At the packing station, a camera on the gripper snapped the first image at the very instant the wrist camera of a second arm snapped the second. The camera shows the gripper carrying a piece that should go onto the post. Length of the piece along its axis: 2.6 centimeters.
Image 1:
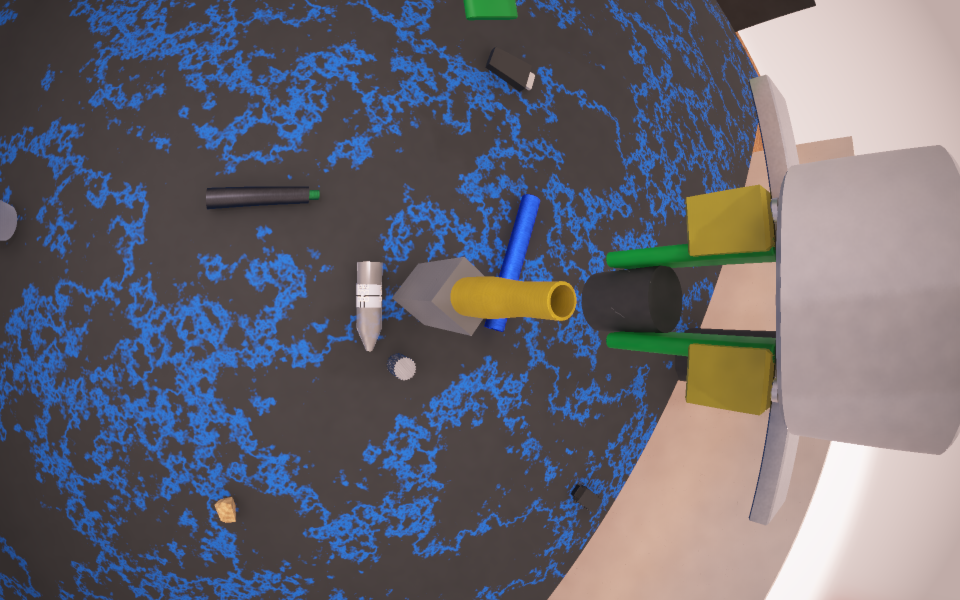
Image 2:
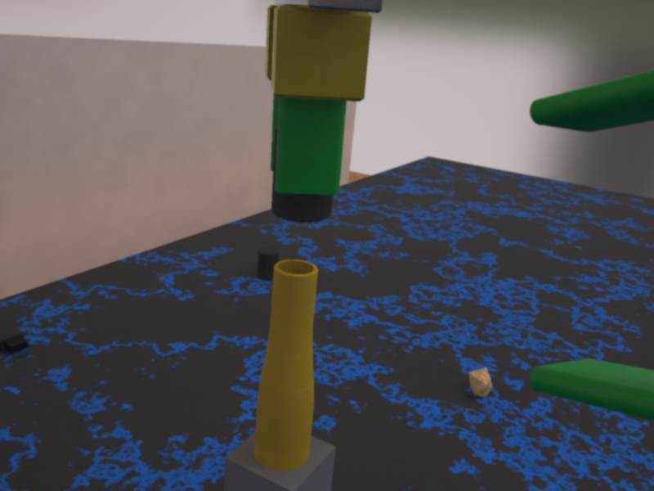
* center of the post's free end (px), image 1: (562, 301)
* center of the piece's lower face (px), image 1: (600, 301)
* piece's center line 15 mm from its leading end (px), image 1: (636, 300)
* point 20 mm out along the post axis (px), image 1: (602, 303)
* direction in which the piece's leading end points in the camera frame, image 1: [-0.51, 0.04, 0.86]
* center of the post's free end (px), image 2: (296, 267)
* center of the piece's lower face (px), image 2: (301, 211)
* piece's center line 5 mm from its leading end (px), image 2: (302, 197)
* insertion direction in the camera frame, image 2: [-0.09, 0.94, 0.33]
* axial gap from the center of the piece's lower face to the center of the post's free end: 19.7 mm
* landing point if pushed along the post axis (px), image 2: (297, 267)
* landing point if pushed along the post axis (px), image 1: (562, 300)

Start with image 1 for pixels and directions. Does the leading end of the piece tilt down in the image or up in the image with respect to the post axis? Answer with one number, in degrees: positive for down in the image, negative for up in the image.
4

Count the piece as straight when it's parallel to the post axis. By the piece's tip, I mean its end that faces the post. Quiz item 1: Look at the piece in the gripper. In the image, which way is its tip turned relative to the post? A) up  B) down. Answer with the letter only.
B

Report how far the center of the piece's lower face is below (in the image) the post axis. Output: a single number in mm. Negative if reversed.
-0.3

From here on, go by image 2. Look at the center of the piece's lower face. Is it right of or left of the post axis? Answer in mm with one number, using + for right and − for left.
0.3

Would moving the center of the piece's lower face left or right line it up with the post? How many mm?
0.3 mm left

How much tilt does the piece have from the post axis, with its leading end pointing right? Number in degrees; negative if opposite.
1
